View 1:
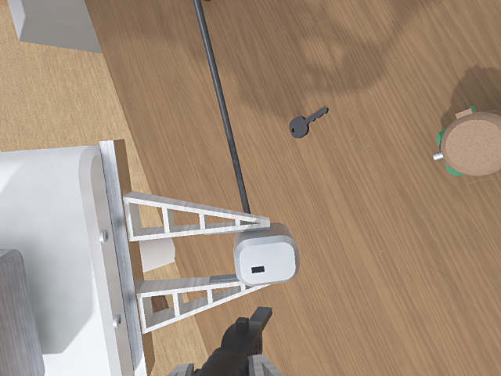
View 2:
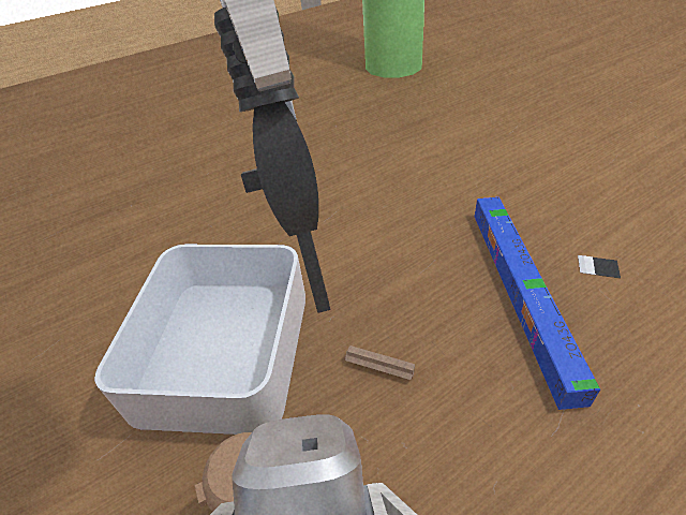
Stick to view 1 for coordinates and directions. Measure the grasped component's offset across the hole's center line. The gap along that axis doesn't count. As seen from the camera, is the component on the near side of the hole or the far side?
far

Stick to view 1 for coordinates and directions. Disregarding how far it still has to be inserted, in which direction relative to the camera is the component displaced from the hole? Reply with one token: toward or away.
away

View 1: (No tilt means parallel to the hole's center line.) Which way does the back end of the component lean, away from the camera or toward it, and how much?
Toward the camera, 11.2 degrees.

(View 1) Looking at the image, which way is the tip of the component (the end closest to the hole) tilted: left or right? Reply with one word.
right

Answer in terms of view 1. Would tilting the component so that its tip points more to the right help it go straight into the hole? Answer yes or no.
no

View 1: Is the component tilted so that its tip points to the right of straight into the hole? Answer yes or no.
yes
